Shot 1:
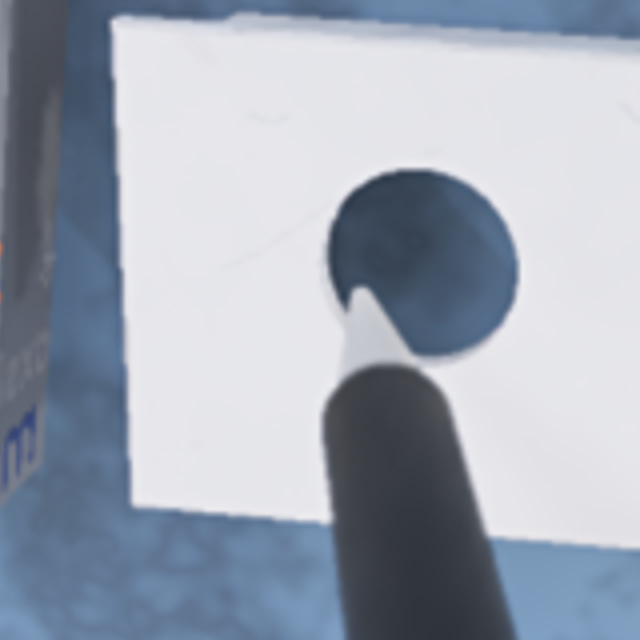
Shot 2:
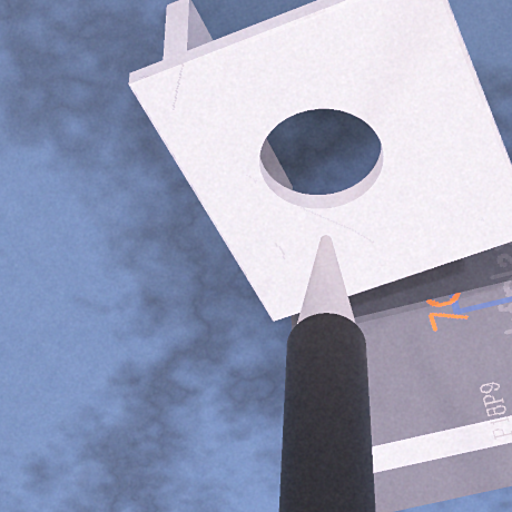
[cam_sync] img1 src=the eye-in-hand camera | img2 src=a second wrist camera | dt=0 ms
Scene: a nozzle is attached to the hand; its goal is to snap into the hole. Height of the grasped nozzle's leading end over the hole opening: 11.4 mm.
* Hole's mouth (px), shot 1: (418, 270)
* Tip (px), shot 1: (361, 297)
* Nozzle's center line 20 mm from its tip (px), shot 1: (384, 411)
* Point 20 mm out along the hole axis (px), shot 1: (368, 353)
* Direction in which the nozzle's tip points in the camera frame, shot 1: [-0.13, -0.48, 0.87]
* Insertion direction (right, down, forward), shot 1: [0.11, -0.44, 0.89]
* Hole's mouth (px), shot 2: (321, 160)
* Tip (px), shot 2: (325, 240)
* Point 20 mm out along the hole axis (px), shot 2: (332, 278)
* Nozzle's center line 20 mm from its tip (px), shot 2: (326, 335)
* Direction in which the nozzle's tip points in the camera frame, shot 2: [0.00, -0.47, 0.89]
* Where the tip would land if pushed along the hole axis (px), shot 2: (320, 175)
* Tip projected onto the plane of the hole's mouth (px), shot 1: (391, 254)

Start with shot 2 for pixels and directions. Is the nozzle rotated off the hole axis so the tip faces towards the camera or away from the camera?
Away

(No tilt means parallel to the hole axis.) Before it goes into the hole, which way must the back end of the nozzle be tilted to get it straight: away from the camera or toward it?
The back end must be tilted 14° away from the camera.

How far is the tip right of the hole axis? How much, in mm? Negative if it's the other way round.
-0.3

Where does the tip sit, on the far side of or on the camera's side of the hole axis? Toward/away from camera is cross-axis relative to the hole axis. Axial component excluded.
Far side

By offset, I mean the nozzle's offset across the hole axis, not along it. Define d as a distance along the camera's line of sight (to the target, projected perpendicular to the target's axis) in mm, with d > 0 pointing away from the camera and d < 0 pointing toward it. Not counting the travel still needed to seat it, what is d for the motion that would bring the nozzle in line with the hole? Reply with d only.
-2.2

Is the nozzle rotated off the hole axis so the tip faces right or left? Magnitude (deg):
2 deg right

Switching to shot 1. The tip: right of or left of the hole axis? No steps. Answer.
Left

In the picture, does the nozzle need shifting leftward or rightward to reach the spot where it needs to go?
It needs shifting rightward.
